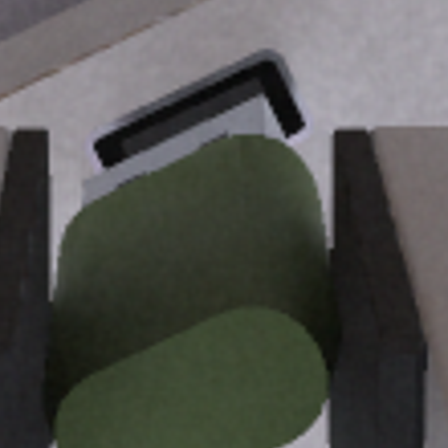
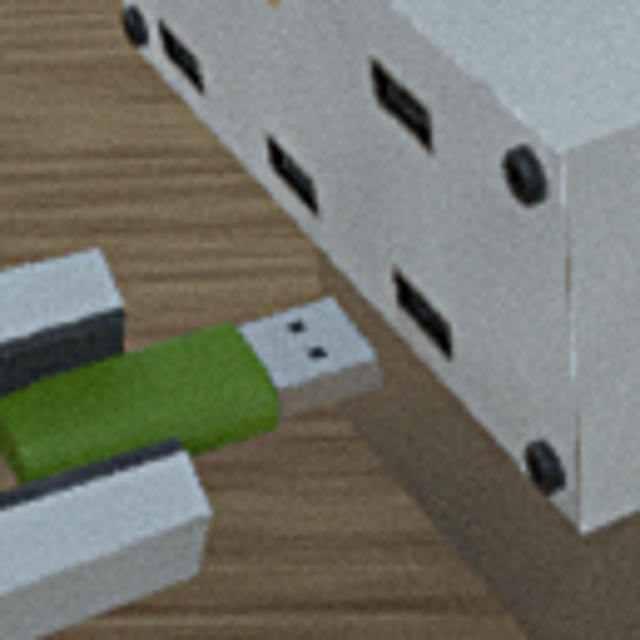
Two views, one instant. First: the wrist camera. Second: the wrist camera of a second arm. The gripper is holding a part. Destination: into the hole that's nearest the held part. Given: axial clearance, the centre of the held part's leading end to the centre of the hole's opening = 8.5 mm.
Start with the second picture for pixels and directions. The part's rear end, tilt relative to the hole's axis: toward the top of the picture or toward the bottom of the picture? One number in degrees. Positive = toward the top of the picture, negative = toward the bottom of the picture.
4
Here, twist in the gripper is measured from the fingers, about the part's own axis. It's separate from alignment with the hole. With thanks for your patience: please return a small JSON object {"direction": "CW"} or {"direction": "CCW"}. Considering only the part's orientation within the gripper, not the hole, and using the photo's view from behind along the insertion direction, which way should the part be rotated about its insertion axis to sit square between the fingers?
{"direction": "CW"}
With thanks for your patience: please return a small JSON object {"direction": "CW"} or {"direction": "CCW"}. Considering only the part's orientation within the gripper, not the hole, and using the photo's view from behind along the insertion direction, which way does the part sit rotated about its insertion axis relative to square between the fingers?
{"direction": "CCW"}
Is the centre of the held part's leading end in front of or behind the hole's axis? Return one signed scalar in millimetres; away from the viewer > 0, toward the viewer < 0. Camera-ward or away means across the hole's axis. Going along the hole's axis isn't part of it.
-0.1
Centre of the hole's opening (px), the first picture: (198,134)
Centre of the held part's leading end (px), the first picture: (189,169)
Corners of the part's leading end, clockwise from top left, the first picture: (81,180), (263,92), (297,158), (116,245)
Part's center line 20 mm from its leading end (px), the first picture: (189,274)
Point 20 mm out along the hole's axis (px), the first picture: (177,219)
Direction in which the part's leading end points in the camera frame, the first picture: [0.01, -0.29, 0.96]
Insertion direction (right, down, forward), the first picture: [0.07, -0.26, 0.96]
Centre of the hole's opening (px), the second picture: (423,313)
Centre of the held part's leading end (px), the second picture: (355,341)
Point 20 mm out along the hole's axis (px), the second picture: (260,379)
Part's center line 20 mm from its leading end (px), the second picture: (185,396)
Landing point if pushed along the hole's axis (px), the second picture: (423,314)
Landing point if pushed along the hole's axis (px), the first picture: (197,135)
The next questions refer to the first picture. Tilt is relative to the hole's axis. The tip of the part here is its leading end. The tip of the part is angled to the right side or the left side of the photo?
It is angled to the left side.
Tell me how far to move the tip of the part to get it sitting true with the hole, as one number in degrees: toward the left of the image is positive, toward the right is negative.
-4°
